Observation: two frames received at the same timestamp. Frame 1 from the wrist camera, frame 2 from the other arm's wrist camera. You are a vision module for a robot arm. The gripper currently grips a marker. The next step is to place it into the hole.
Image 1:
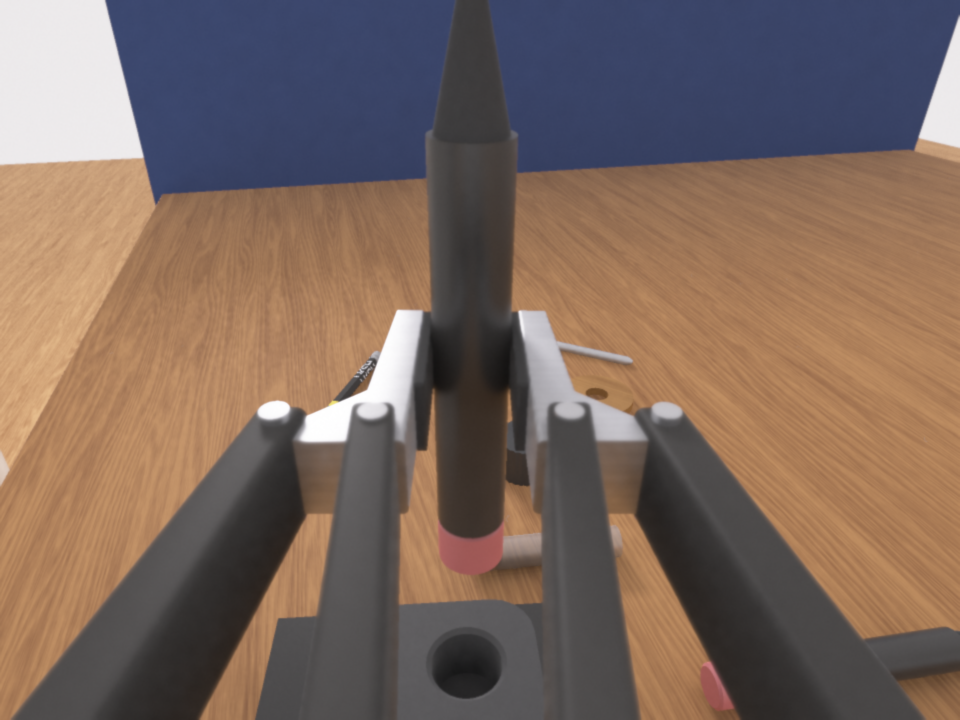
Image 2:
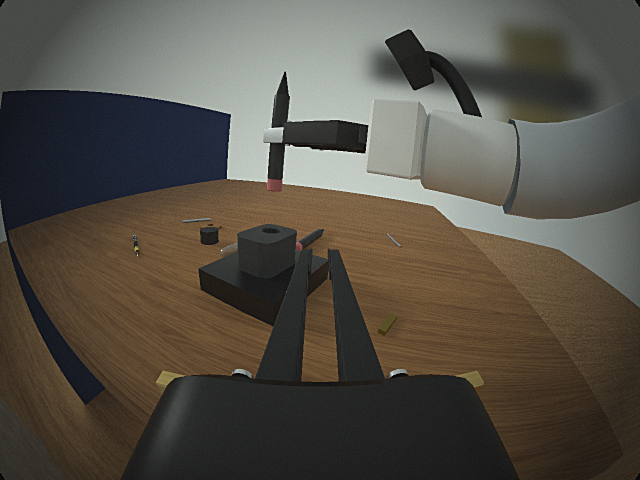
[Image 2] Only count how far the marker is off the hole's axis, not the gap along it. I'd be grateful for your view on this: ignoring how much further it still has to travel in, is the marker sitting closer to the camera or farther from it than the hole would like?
farther
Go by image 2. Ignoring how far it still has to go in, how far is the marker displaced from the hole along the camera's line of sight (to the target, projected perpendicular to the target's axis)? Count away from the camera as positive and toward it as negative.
+1 mm
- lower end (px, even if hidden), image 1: (470, 552)
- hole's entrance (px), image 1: (466, 661)
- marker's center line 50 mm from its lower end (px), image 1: (471, 386)
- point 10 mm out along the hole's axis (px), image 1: (466, 639)
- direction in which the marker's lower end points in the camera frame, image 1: [-0.01, 0.87, 0.50]
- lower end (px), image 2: (274, 190)
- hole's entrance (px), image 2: (271, 230)
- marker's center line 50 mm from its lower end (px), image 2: (277, 143)
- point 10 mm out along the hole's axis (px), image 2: (272, 221)
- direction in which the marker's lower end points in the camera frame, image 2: [-0.09, 0.94, 0.32]
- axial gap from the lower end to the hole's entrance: 44 mm
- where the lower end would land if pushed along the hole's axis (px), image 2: (272, 230)
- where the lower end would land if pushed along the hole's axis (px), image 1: (470, 662)
